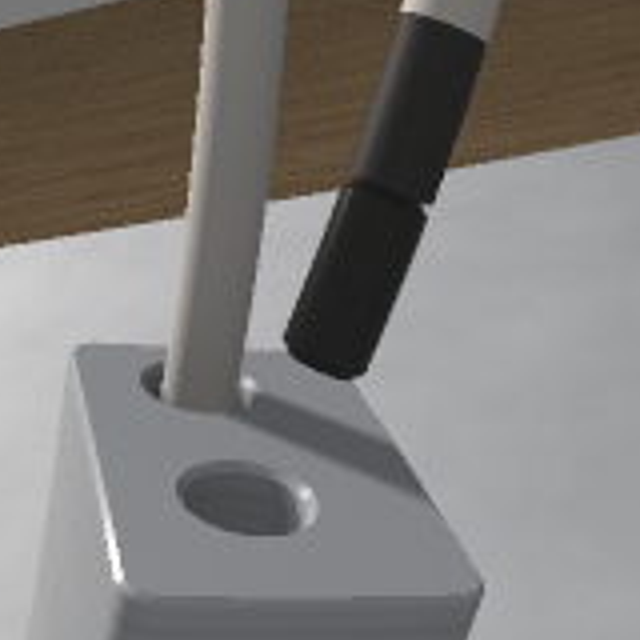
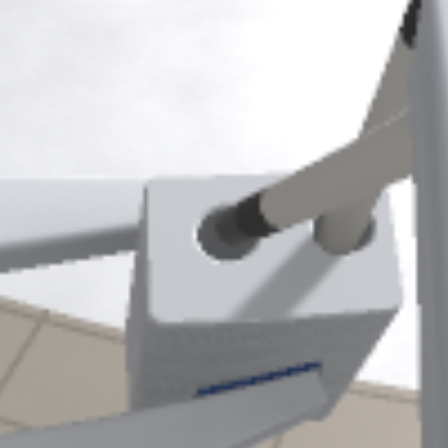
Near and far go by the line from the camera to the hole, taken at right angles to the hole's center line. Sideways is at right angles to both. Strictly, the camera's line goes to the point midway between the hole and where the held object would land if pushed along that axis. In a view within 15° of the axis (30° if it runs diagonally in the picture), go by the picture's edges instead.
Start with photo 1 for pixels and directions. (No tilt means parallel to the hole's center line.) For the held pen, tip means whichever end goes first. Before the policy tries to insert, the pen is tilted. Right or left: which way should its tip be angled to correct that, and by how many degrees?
Right, 13 degrees
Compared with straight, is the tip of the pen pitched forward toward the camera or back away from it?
The tip is pitched forward toward the camera.
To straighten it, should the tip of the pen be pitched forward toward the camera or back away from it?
The tip should be pitched back away from the camera.
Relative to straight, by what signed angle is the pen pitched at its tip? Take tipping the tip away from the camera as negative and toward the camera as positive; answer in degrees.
+14°
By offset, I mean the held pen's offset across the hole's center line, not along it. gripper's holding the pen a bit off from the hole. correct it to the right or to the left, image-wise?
to the left
